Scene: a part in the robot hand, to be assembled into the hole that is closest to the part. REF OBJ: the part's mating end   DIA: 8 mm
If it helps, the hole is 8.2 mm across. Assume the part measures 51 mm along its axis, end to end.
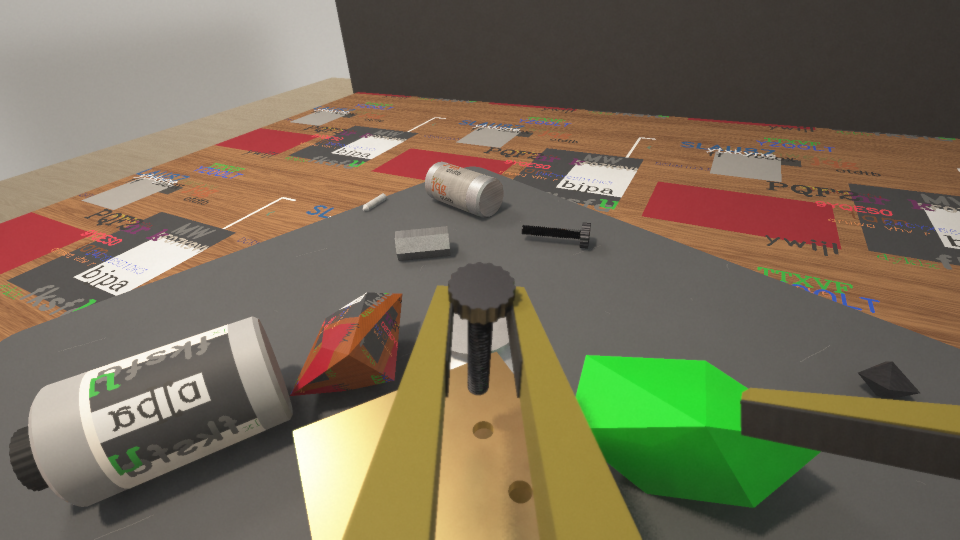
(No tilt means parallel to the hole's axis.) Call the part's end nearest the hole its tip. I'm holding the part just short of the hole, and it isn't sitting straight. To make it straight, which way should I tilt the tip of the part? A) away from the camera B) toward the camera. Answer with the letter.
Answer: B

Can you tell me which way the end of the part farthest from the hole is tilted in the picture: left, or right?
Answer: Right

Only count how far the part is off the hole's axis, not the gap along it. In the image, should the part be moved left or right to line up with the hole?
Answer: Right

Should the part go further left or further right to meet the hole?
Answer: right

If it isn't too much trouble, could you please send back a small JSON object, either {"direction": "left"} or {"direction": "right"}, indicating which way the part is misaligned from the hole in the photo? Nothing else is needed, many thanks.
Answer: {"direction": "left"}

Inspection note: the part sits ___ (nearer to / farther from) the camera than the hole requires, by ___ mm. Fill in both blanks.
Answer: Farther from, 1 mm

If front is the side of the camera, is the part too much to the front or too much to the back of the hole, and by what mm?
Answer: Too much to the back, 1 mm.

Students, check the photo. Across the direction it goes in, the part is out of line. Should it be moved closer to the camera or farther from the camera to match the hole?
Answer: Closer
